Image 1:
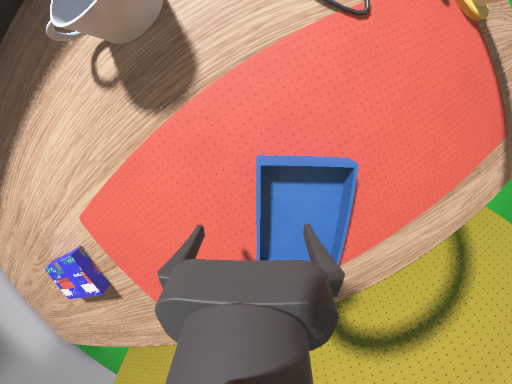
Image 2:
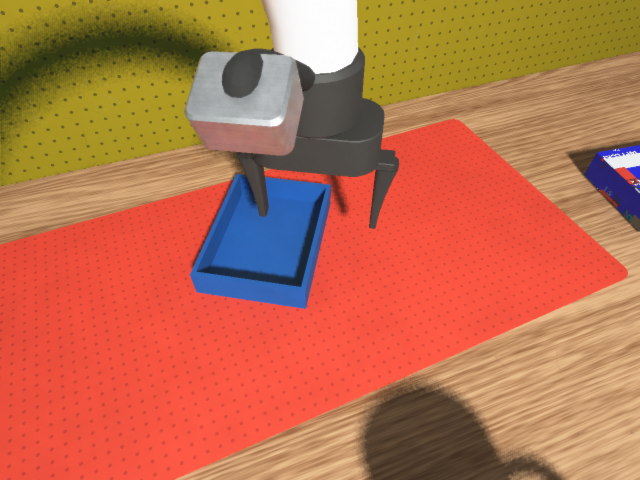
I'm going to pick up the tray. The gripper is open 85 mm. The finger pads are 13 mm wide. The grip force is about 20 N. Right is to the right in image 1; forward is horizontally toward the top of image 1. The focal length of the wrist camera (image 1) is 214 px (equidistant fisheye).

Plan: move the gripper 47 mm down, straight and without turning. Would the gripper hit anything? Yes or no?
No

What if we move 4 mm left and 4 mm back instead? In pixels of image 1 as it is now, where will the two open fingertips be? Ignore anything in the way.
[200, 234] and [298, 233]

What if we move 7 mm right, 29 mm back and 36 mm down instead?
[222, 235] and [301, 235]

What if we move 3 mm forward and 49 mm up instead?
[186, 263] and [315, 264]

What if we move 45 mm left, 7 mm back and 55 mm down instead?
[179, 209] and [252, 208]
